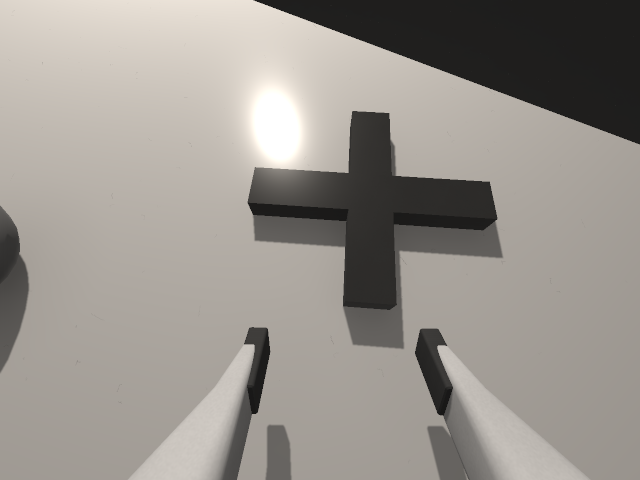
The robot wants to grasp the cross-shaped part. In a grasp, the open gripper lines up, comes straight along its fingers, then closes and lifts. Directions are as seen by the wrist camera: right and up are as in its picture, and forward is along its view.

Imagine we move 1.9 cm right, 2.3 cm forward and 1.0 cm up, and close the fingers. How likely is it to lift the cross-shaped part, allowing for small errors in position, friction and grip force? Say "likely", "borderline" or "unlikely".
borderline
